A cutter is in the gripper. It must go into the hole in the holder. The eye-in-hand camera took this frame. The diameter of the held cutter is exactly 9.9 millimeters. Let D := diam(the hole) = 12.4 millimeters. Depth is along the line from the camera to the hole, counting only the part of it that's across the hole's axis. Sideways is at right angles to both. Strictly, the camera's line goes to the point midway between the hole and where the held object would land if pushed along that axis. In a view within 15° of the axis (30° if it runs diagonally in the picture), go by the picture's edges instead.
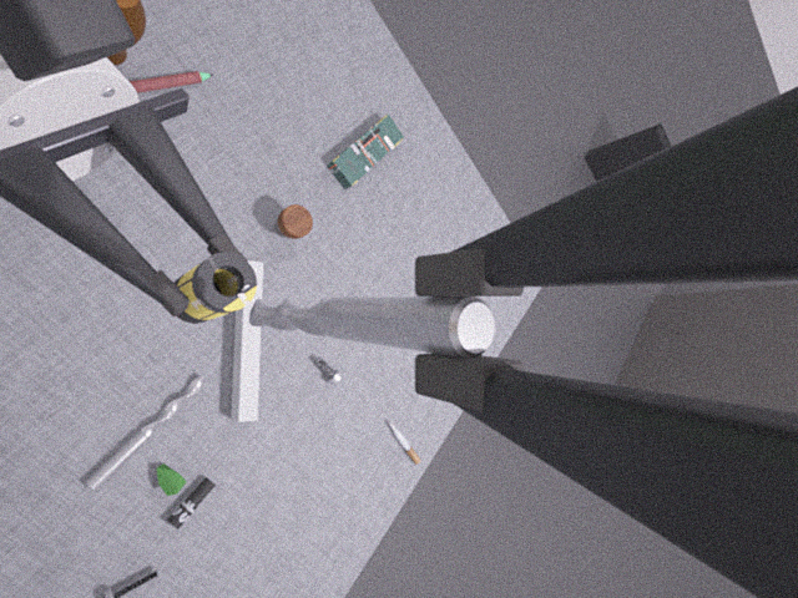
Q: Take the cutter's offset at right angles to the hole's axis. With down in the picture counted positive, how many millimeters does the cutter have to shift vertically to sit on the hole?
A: -14.2 mm

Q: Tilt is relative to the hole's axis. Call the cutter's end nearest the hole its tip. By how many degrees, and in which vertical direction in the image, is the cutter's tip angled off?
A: 6° up

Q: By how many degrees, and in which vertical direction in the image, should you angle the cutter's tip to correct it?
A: 6° down

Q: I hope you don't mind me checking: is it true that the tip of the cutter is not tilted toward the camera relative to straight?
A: Yes
